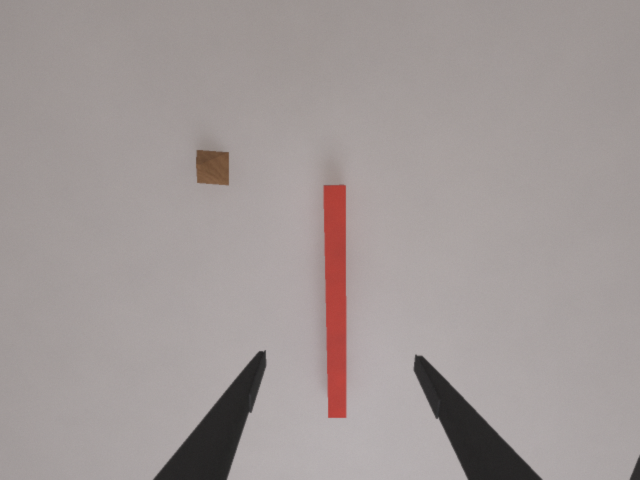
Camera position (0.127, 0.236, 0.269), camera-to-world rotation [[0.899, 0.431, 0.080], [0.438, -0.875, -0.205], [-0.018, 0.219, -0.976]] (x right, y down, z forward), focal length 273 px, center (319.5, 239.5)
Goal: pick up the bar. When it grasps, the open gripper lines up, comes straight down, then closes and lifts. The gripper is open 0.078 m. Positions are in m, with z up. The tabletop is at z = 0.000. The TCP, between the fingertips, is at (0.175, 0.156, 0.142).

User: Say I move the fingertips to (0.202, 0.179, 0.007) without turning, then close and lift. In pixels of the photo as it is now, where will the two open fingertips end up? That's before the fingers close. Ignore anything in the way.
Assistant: (328, 264) and (406, 266)

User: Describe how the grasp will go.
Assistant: A finger hits the bar on the way in.

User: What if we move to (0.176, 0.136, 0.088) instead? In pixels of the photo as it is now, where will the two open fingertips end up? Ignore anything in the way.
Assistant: (272, 331) and (378, 334)
